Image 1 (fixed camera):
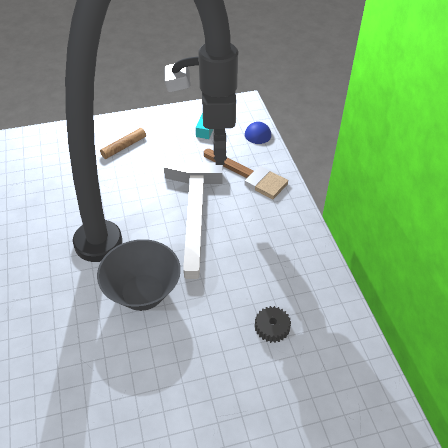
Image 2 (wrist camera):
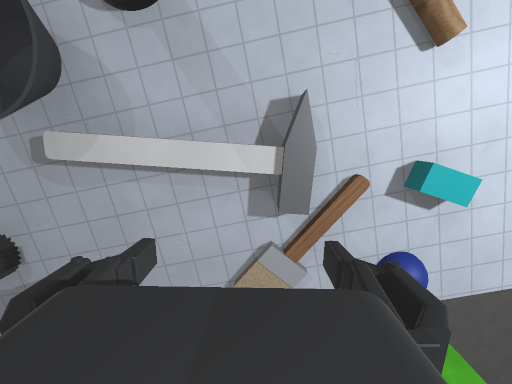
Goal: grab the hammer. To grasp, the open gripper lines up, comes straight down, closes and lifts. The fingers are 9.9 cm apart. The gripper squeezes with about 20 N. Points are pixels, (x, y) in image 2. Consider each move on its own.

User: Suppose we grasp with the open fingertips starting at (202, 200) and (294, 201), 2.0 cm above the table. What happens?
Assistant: A finger hits the hammer on the way in.

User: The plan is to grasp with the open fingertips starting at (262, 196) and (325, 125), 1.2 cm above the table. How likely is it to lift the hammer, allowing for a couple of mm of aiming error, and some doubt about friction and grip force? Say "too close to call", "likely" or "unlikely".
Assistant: too close to call
